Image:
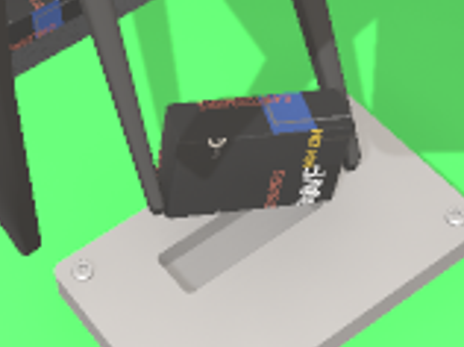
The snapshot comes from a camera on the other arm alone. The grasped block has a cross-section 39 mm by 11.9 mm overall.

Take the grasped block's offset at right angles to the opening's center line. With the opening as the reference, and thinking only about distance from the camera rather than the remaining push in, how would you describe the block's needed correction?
Closer to the camera

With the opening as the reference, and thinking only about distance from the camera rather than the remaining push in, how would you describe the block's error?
Further from the camera than the target

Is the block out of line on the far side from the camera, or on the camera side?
On the far side from the camera, 4 mm.

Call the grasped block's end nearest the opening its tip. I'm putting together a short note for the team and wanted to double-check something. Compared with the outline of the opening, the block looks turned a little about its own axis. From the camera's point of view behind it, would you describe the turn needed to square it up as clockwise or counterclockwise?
Counterclockwise

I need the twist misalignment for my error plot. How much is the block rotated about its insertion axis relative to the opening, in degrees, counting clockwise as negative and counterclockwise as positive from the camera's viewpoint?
-23°

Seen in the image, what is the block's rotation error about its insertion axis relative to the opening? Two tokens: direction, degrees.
clockwise 23

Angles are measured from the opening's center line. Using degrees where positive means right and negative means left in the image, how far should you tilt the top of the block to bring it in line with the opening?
-9°

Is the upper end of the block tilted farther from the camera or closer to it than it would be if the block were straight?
farther
